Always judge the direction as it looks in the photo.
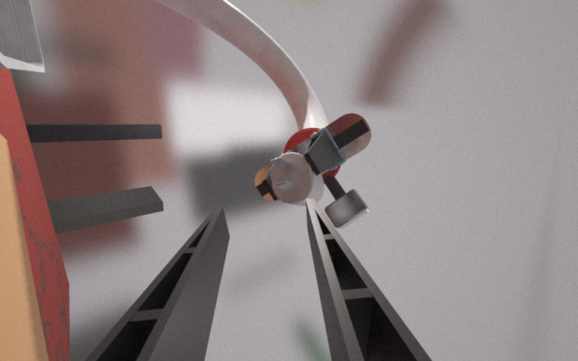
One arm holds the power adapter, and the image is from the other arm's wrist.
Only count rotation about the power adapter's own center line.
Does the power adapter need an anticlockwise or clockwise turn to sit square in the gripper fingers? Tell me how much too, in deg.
15 degrees anticlockwise
